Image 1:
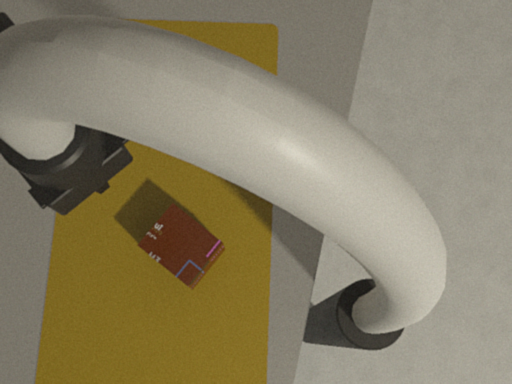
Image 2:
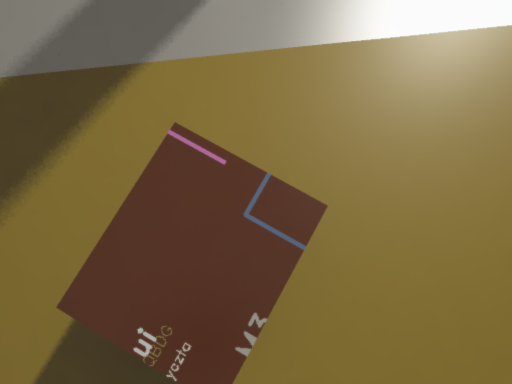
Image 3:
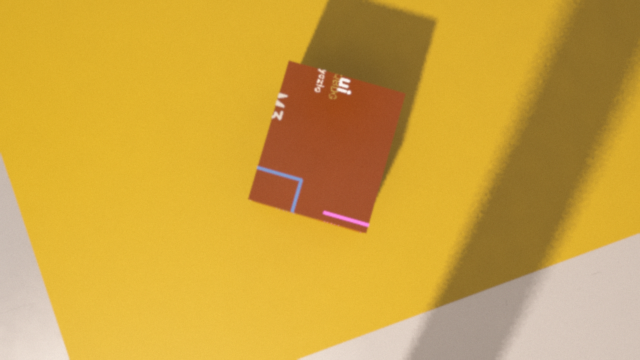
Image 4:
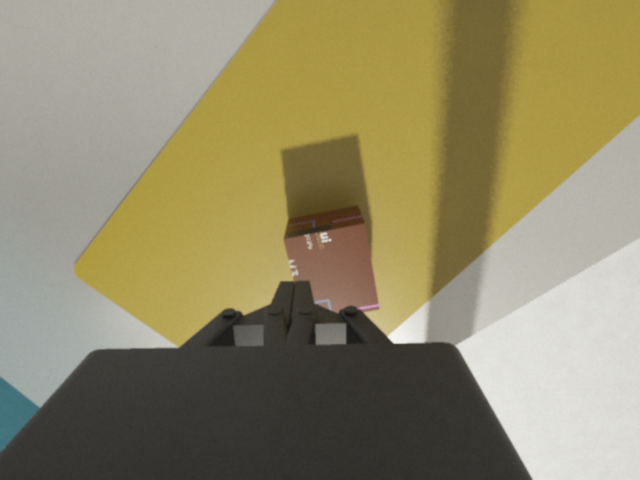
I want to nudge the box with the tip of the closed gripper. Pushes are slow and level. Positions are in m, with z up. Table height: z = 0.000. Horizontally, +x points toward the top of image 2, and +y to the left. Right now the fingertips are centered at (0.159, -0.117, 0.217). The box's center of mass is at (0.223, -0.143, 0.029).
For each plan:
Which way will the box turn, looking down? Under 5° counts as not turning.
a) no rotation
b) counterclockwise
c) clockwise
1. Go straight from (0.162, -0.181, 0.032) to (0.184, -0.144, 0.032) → c
